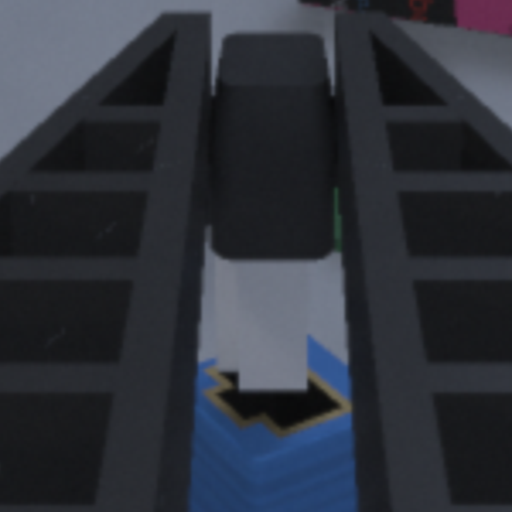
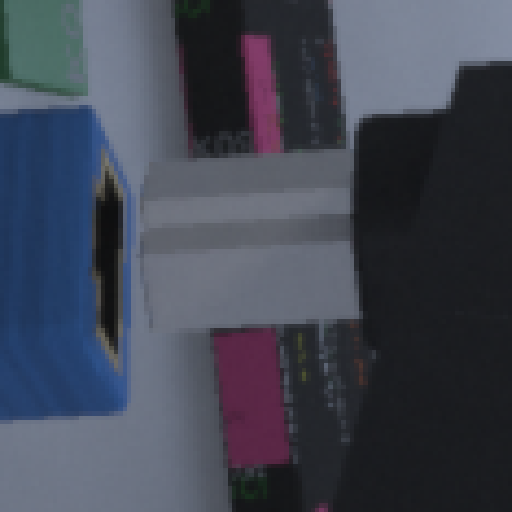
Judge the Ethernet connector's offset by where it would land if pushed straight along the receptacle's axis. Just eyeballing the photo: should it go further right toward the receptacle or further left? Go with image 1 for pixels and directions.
It should go further right.

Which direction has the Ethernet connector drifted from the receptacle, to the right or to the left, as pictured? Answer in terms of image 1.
It has drifted to the left.

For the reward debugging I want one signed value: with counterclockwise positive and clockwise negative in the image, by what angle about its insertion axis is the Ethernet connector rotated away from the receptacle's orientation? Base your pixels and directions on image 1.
-33°

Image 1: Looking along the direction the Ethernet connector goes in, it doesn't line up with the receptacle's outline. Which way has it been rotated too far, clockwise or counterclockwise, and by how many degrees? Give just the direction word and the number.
clockwise 33
